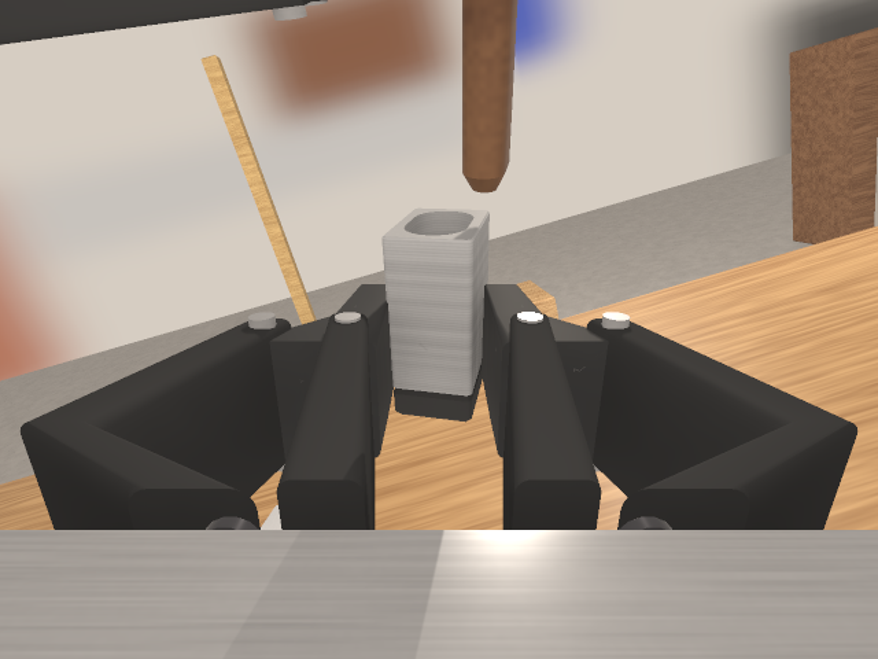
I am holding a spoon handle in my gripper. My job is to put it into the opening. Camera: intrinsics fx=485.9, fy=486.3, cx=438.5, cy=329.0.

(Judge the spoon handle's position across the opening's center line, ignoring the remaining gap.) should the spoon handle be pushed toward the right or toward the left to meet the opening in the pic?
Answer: toward the left
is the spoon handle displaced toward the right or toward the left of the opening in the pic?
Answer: toward the right
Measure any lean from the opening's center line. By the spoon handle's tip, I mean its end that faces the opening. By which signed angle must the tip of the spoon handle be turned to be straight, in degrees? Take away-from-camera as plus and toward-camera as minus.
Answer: -8°
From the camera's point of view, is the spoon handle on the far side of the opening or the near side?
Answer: The far side
